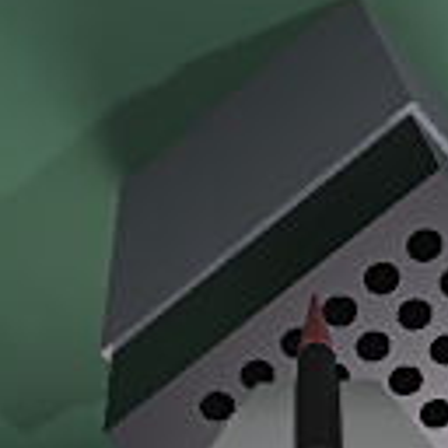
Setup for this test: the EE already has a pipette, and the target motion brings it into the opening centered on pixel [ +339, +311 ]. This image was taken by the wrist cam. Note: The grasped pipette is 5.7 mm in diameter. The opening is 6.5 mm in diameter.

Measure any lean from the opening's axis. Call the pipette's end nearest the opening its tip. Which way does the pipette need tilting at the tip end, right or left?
Left

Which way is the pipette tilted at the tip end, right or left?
Right

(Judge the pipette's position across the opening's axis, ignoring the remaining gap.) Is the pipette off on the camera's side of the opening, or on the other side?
the camera's side

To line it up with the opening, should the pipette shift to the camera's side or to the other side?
the other side

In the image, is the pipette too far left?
Yes

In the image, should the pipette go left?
No

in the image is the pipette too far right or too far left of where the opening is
too far left

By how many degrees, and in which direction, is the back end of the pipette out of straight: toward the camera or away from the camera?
9°, toward the camera

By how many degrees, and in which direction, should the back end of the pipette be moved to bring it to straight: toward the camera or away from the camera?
9°, away from the camera
